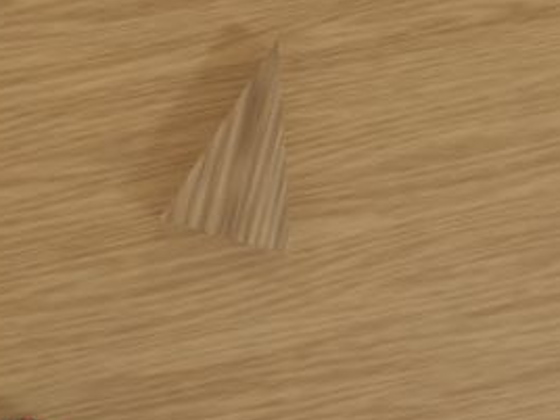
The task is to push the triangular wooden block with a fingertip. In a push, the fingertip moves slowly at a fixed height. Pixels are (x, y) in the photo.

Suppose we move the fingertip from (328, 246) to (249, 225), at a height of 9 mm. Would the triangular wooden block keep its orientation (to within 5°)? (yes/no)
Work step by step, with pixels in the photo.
In the photo, it goes mostly left.
The center of mass is at (241, 170).
The push's line passes below the center of mass.
Pushing left, below the center of mass, turns it clockwise.
Answer: no
